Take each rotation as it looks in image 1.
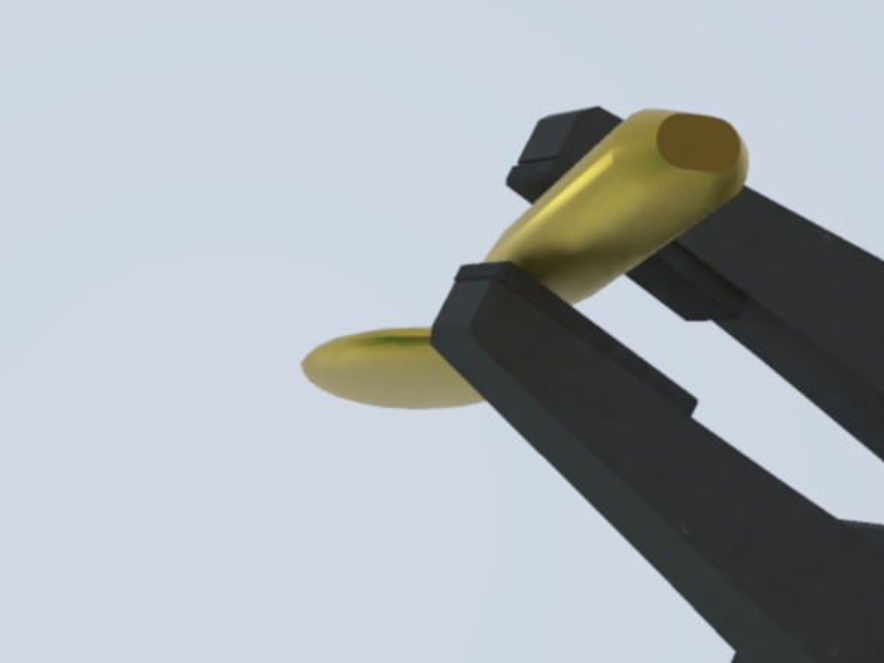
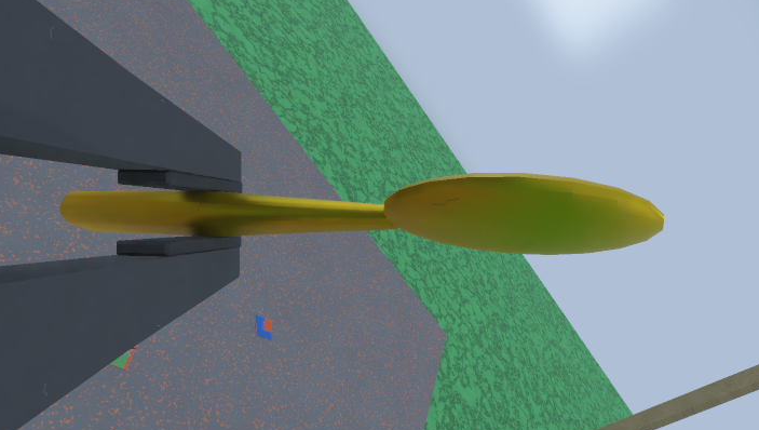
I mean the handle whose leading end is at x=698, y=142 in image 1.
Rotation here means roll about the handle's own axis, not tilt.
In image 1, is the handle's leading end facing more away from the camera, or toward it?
Toward
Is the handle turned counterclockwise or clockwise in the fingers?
Counterclockwise
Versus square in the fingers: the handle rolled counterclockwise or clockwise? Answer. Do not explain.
Counterclockwise
